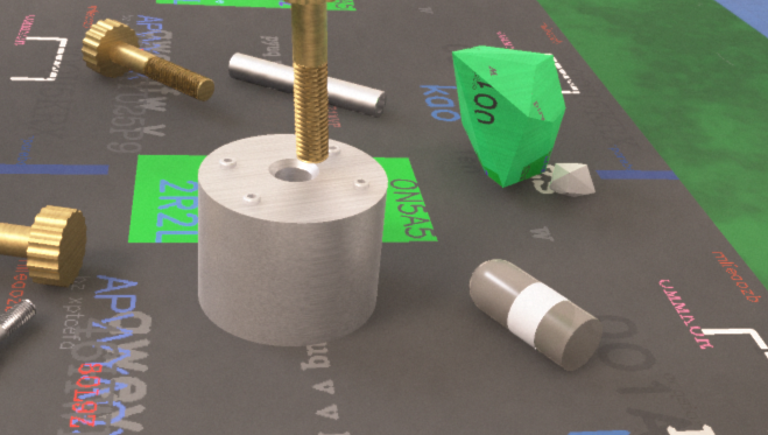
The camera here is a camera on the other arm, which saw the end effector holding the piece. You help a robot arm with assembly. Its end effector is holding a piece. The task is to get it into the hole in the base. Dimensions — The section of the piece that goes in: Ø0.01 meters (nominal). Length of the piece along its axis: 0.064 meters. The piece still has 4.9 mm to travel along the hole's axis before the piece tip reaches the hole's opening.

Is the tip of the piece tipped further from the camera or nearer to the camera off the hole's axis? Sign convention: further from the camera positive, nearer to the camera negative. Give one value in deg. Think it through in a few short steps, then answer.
Tip at (312, 155)
30 mm back along its center line: (310, 66)
If it were straight, that would be at (318, 61)
The difference has a component of 4.5 px nearer to the camera
At about 1.33 px/mm, that's 4.5 / 1.33 = 3.4 mm
Its top leans asin(3.4 / 30) = 7° that way, so its tip points further from the camera
Answer: 7
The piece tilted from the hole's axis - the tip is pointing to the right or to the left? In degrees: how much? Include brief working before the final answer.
Tip at (312, 155)
30 mm back along its center line: (310, 66)
If it were straight, that would be at (318, 61)
The difference has a component of 7.5 px to the left
At about 3.55 px/mm, that's 7.5 / 3.55 = 2.1 mm
Its top leans asin(2.1 / 30) = 4° that way, so its tip points to the right
Answer: 4° right
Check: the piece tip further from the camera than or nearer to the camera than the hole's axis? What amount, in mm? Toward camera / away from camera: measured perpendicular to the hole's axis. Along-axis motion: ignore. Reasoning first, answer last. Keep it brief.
Tip at (312, 155), hole at (293, 170)
Gap along the axis ≈ 4.9 mm
Pushed straight in, it lands at (311, 170)
Its miss has a component of 0.9 px further from the camera
Scale that way ≈ 1.55 px/mm
Offset = 0.9 / 1.55 = 0.6 mm
Answer: 0.6 mm further
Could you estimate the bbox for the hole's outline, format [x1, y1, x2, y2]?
[275, 161, 312, 178]
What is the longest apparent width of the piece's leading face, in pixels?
32
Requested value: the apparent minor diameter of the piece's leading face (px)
18
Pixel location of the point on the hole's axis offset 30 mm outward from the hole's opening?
(298, 76)
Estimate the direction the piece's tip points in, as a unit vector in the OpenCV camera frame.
[-0.03, 0.81, 0.59]
